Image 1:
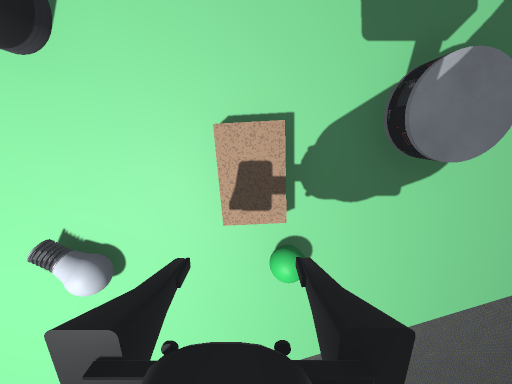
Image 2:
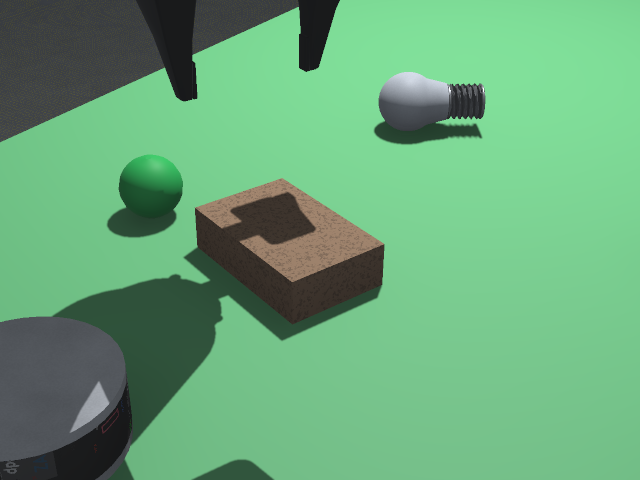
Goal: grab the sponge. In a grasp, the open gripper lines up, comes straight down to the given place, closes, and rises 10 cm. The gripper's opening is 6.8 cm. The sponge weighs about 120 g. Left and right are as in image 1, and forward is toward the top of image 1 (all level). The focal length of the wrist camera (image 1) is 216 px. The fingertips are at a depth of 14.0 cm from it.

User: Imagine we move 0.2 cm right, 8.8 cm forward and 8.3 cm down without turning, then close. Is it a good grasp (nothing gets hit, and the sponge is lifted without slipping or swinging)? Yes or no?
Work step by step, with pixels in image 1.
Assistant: Open fingertips: [212, 124] and [287, 123]
Their height above the table: 0.9 cm
Way in: clear.
The fingers overlap it by 1.7 cm from their tips.
Width at the pads: 5.9 cm
Once gripped, the pads press on it head-on.
Weight: about 120 g
Center of mass: [252, 173], 4.6 cm horizontally from the middle of where it's gripped
The pads can hold that.
Answer: Yes

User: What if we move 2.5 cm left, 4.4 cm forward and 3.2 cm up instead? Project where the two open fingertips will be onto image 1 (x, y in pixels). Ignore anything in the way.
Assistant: [105, 217] and [256, 216]

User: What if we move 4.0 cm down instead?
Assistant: [204, 234] and [287, 233]

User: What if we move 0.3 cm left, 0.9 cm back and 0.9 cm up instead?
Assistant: [182, 282] and [292, 281]

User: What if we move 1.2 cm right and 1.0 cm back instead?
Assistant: [209, 275] and [312, 274]
